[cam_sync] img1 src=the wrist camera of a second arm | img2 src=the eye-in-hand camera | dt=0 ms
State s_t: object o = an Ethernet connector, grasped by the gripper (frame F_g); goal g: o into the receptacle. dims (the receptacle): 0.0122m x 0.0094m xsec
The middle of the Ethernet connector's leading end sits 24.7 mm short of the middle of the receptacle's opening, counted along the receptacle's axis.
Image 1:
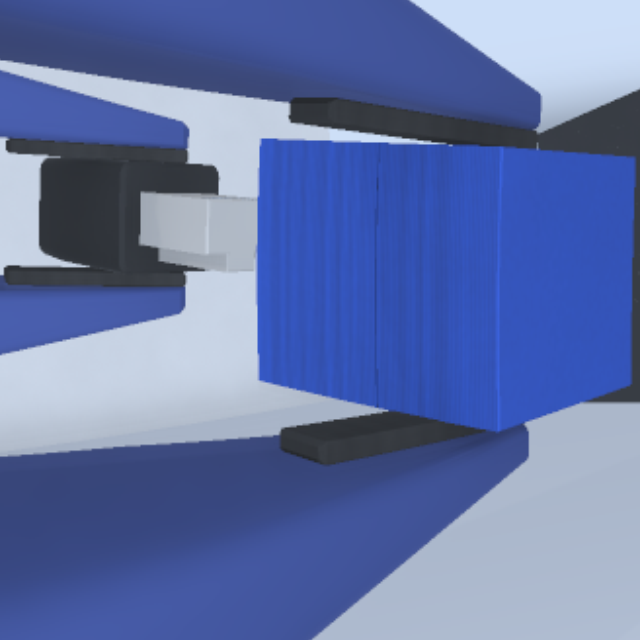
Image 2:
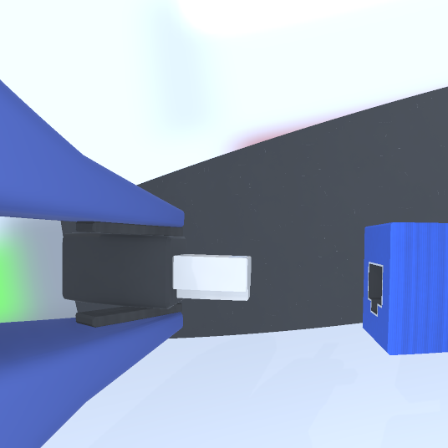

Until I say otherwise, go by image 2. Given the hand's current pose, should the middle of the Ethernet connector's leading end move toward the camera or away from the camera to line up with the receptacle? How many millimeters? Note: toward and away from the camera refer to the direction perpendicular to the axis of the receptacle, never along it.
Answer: Toward, 8 mm
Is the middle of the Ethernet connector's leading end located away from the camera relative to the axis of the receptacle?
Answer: Yes
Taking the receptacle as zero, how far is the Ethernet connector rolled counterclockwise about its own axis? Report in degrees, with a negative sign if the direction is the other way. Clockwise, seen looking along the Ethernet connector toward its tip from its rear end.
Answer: 0
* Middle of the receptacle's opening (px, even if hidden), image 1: (336, 255)
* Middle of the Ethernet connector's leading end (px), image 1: (242, 226)
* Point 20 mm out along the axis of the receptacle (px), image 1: (217, 240)
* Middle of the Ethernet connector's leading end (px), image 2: (249, 272)
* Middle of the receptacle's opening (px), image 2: (374, 283)
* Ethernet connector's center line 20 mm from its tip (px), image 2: (156, 269)
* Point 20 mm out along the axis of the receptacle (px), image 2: (271, 282)
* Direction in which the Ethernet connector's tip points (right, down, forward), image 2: [1.00, 0.03, 0.08]
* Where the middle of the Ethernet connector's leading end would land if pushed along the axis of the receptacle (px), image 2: (366, 274)
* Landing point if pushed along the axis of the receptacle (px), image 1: (385, 242)
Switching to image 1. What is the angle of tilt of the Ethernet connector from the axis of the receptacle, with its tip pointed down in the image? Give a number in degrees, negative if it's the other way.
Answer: 0
